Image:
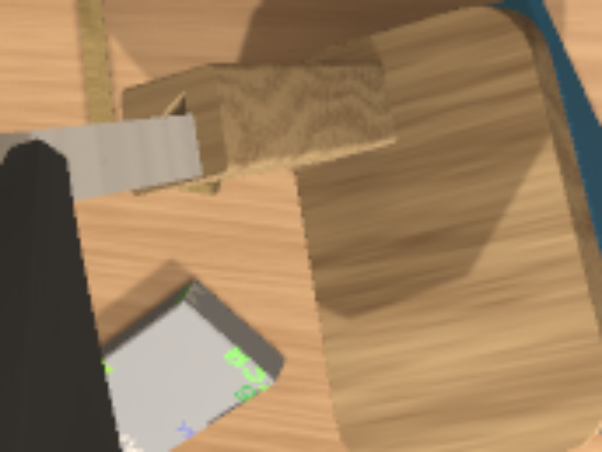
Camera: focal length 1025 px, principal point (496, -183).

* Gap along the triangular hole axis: 2.8 mm
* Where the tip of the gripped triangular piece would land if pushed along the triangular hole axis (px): (195, 147)
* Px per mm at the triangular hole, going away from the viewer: 5.4
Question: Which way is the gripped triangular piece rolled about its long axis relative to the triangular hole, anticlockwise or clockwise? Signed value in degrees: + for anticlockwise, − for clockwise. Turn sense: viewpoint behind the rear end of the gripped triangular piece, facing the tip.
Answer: 0
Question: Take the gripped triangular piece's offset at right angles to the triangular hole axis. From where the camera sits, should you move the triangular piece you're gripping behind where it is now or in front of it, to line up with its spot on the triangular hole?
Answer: Behind
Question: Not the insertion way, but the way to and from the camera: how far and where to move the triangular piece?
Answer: 4.0 mm farther from the camera
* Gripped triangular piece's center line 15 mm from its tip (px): (114, 159)
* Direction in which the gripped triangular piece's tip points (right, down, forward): [0.33, 0.20, 0.92]
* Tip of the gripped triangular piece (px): (183, 148)
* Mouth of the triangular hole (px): (172, 129)
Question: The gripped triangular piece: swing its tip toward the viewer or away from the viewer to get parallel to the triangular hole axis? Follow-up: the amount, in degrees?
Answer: Toward, 2°
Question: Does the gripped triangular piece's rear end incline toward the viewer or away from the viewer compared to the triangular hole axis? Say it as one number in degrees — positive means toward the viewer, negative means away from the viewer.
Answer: 2
